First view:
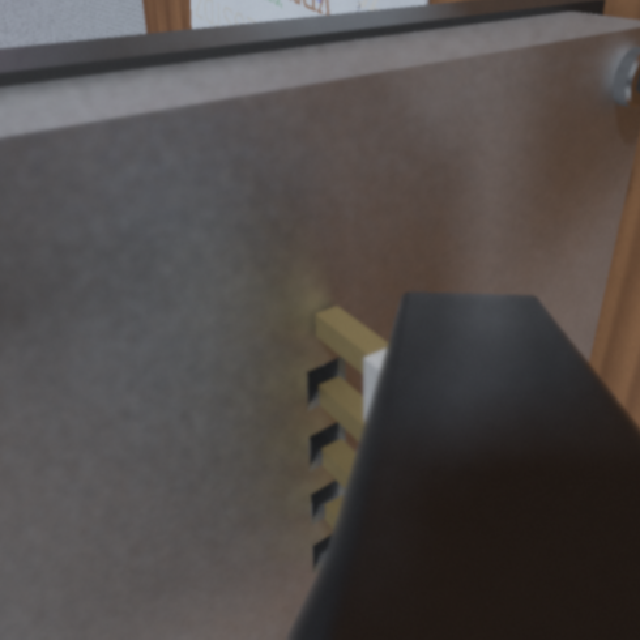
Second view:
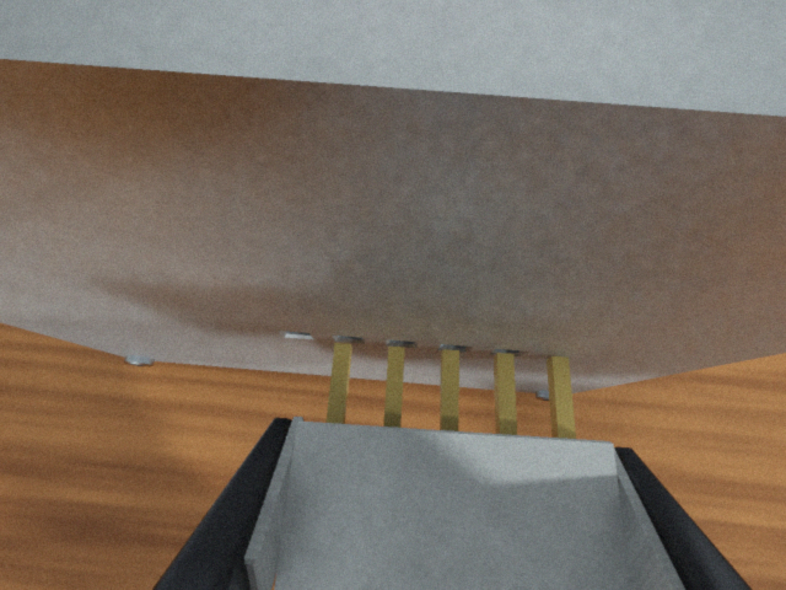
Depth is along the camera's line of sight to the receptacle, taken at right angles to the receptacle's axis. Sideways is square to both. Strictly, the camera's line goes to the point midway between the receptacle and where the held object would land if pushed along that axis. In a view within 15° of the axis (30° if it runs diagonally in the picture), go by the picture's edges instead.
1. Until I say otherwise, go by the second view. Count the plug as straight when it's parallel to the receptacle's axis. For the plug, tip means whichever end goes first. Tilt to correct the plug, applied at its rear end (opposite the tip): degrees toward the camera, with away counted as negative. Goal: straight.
-4°
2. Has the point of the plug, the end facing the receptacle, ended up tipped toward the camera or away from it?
Away from it
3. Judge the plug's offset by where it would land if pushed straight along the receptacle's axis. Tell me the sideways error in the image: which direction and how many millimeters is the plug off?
Right, 7 mm
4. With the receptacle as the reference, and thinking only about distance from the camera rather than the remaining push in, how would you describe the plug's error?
Further from the camera than the target
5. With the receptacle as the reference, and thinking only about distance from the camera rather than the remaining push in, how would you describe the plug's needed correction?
Closer to the camera
